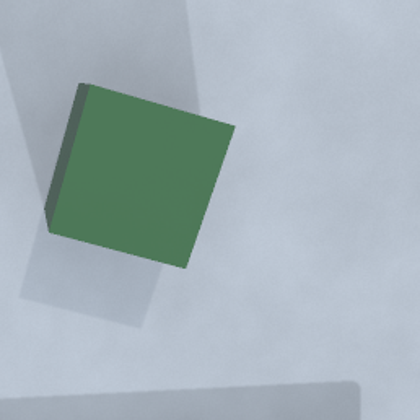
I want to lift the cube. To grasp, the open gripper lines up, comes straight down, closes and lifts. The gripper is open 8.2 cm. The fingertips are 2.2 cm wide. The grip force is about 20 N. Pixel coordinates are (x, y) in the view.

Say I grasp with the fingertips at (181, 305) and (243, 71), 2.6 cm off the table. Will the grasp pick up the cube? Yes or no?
Yes
